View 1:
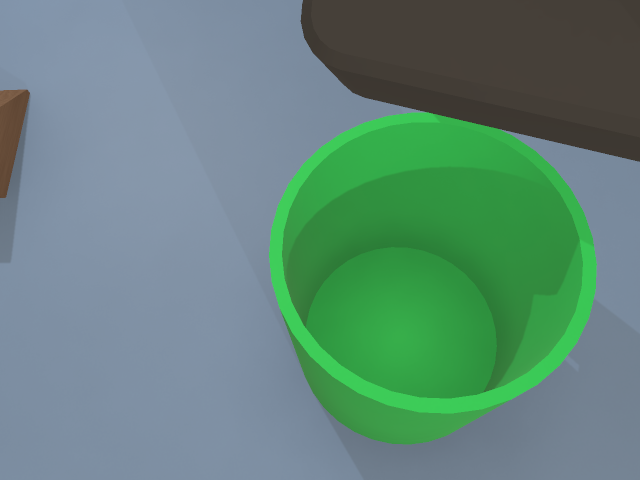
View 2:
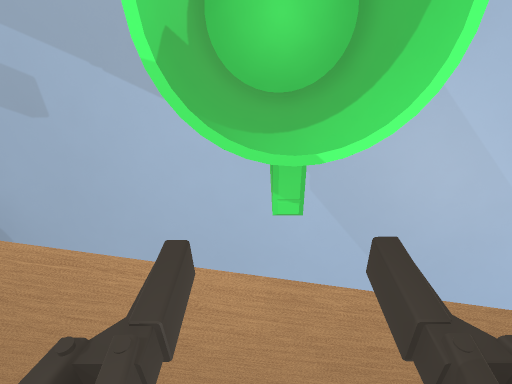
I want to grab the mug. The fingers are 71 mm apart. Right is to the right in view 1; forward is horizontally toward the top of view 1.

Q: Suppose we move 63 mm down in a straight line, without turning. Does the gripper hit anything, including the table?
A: No.
